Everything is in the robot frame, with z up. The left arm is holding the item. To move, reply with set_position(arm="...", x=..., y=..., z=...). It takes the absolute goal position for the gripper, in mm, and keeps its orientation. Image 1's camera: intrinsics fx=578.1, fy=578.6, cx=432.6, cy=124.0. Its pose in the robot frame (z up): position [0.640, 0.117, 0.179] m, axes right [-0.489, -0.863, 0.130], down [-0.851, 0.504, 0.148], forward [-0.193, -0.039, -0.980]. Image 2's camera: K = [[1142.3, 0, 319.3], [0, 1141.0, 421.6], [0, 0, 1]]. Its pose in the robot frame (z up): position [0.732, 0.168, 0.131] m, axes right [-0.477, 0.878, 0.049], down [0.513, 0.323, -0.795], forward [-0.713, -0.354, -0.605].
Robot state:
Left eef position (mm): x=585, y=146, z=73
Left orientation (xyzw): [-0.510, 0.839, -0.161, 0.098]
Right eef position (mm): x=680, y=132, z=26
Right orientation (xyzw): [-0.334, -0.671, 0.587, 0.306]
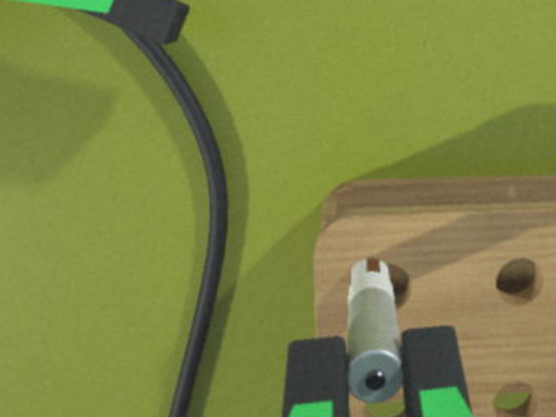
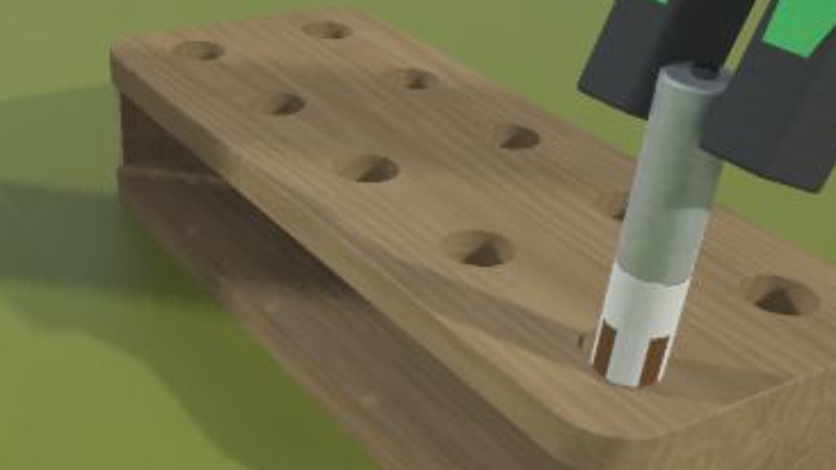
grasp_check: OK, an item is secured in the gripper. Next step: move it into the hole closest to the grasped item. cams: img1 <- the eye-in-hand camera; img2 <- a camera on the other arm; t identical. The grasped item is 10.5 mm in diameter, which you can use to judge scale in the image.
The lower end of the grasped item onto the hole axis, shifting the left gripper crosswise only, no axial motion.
set_position(arm="left", x=580, y=144, z=73)

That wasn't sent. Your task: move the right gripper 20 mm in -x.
set_position(arm="right", x=660, y=132, z=26)
